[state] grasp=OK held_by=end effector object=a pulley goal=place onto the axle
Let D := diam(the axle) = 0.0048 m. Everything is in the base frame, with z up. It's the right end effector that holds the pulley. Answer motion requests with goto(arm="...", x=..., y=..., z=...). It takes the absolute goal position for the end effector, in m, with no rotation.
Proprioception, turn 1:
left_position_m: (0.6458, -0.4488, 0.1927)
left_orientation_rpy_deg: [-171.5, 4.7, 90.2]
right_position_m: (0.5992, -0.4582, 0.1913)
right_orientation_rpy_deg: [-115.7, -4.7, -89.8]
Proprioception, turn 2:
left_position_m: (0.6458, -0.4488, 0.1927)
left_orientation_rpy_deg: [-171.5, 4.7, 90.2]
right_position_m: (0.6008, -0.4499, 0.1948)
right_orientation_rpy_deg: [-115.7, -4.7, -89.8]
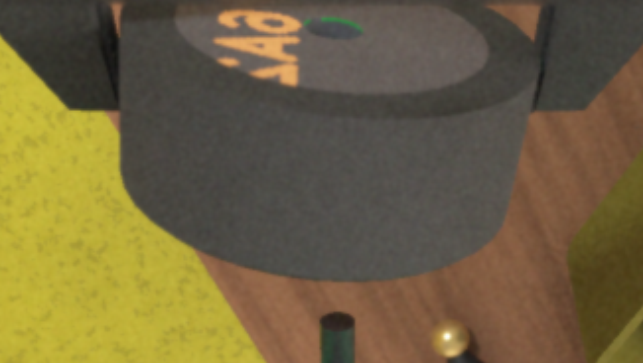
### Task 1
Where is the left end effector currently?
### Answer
(0.6458, -0.4488, 0.1927)
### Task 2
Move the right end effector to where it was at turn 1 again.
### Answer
goto(arm="right", x=0.5992, y=-0.4582, z=0.1913)
